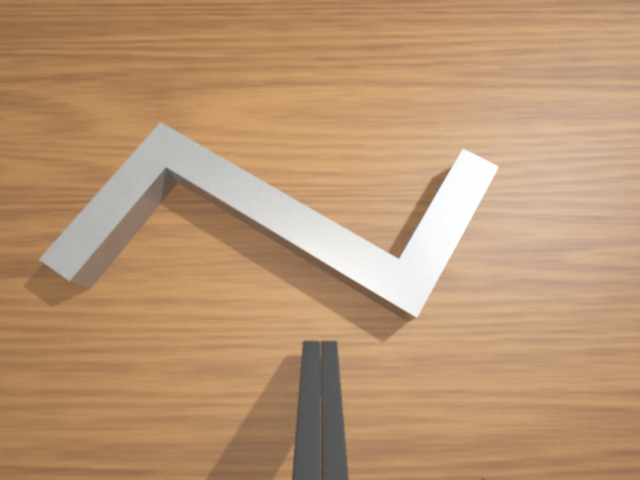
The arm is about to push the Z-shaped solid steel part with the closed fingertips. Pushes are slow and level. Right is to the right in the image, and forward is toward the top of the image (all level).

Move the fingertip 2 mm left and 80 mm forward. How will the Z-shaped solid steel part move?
It slides, and turns counterclockwise by about 30° (seen from above).

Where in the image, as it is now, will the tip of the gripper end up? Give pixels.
(314, 168)

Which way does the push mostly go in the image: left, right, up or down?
up

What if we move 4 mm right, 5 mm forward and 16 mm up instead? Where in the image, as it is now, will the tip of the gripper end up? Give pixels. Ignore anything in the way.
(330, 339)

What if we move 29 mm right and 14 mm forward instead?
(394, 318)
